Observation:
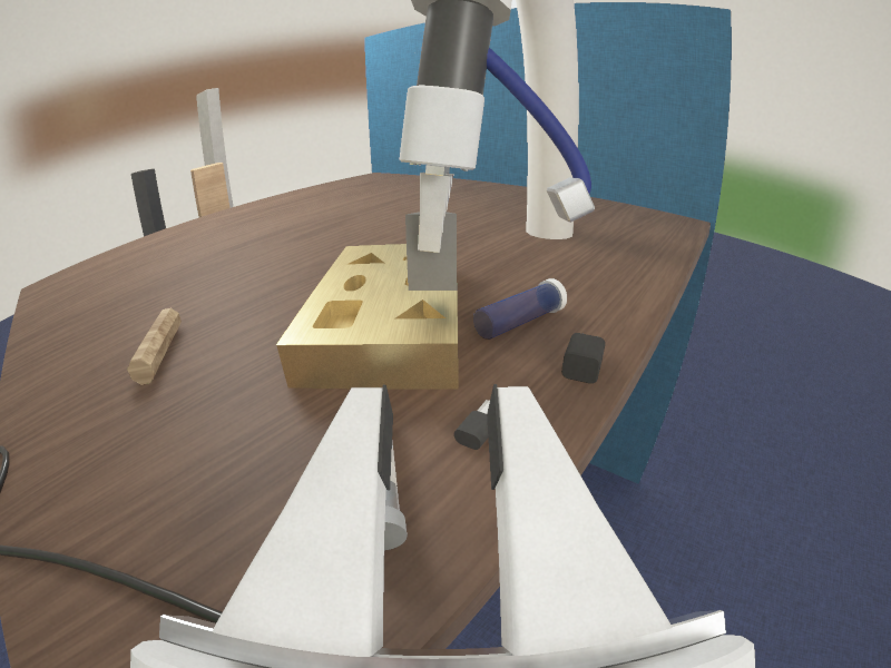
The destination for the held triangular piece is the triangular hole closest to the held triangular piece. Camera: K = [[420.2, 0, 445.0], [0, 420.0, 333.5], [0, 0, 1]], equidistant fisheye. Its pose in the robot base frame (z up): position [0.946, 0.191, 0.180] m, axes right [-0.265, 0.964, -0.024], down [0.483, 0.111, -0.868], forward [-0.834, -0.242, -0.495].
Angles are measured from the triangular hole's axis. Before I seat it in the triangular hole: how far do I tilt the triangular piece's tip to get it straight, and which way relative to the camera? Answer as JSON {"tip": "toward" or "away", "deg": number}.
{"tip": "away", "deg": 7}
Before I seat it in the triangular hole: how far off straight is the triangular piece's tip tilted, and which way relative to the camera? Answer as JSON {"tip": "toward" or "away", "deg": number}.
{"tip": "toward", "deg": 7}
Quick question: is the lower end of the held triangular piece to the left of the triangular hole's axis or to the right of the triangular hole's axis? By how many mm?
10.6 mm right
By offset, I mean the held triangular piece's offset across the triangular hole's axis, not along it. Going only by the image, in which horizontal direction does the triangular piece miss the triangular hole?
Rightward
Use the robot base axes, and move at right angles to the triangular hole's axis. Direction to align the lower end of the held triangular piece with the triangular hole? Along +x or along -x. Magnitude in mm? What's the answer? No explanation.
20.4 mm +x
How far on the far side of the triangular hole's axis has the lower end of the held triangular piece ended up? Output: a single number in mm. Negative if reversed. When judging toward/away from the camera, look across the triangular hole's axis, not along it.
+17.9
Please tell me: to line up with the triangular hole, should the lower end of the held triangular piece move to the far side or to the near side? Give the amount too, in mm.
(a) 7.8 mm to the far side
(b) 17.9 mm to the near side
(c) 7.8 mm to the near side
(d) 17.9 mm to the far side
b
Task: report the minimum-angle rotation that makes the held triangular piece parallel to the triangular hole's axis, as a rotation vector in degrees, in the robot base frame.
[-1, 7, 0]
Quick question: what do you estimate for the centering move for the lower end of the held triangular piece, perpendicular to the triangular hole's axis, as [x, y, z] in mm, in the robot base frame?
[20.4, -4.2, 0.0]
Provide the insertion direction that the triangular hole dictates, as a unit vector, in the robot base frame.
[0.00, 0.00, -1.00]
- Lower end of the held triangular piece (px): (433, 286)
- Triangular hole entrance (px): (420, 311)
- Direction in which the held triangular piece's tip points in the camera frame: [0.01, 0.92, 0.39]
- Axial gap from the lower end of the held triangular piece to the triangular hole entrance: 12.6 mm
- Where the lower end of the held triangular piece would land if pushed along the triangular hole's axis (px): (433, 301)
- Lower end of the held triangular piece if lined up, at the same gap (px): (419, 296)
